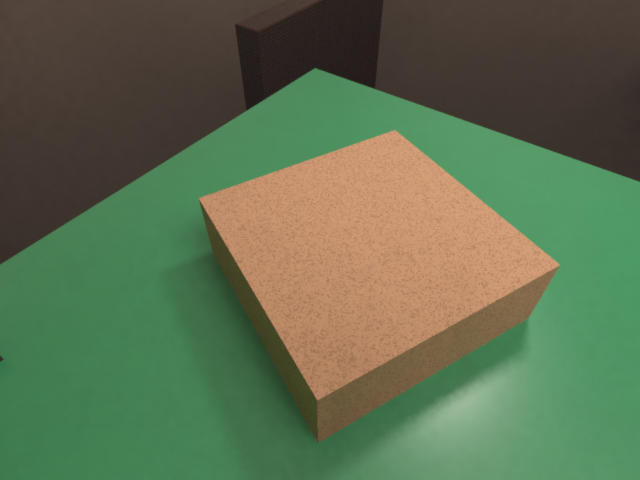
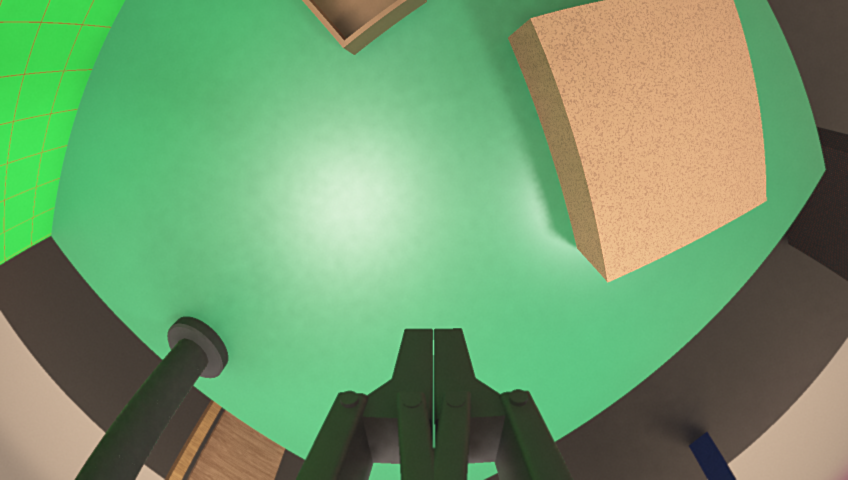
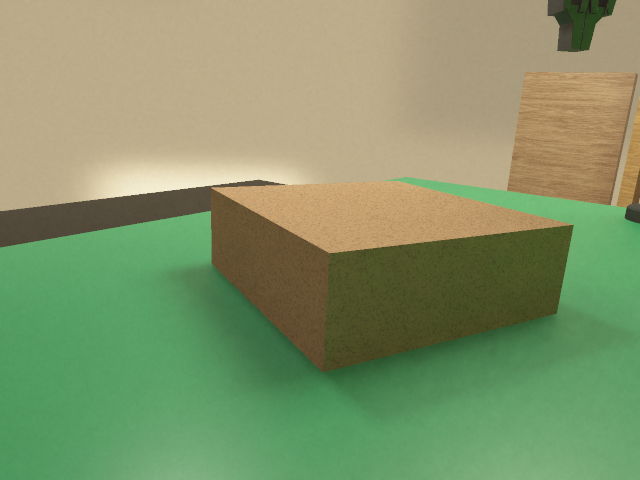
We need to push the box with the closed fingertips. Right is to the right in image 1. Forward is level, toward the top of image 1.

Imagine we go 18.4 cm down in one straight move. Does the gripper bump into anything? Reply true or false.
false
